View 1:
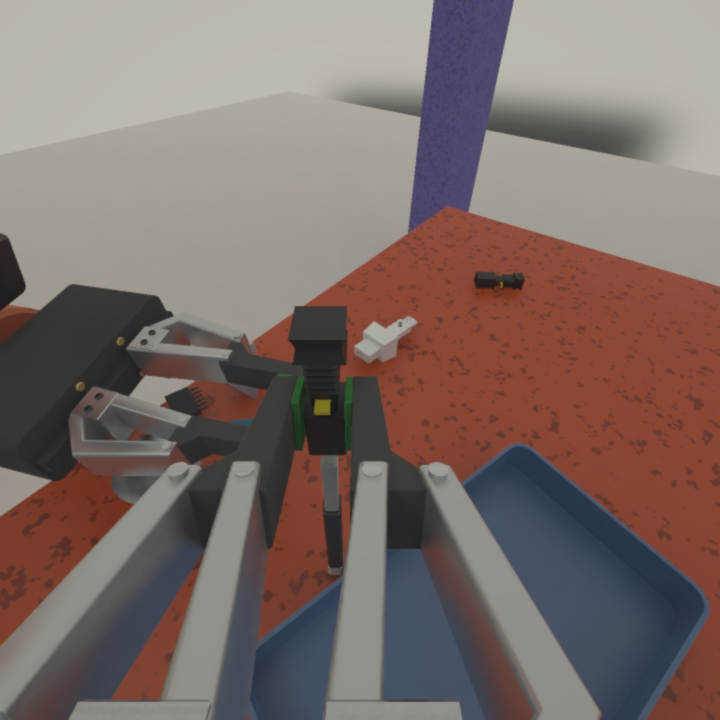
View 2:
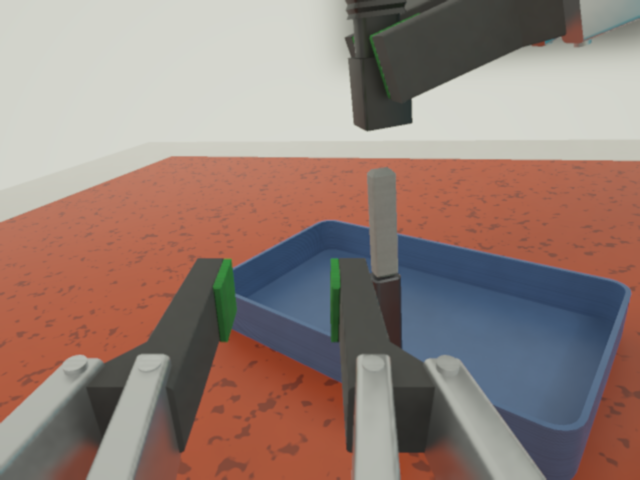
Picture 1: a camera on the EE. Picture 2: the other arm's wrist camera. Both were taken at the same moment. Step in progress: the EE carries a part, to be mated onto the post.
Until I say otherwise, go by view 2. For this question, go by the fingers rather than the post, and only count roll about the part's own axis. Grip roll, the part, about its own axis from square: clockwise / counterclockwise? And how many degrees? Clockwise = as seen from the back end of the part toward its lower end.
0°
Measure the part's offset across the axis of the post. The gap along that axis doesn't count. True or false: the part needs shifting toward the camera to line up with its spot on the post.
True
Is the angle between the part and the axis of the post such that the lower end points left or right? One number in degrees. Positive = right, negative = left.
+1
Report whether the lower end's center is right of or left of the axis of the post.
right
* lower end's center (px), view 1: (328, 437)
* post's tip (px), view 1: (329, 456)
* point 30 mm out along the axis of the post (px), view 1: (326, 409)
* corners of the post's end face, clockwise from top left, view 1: (324, 449), (334, 449), (333, 463), (323, 462)
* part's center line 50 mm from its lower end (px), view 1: (319, 333)
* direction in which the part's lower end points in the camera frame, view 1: [0.00, 0.74, 0.67]
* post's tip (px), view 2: (381, 169)
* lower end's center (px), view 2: (382, 124)
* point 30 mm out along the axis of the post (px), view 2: (377, 77)
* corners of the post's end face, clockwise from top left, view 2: (370, 169), (387, 166), (391, 169), (374, 171)
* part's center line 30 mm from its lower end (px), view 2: (376, 25)
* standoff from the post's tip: 15 mm
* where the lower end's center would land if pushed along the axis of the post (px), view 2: (383, 168)
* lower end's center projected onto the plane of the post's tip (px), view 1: (330, 458)
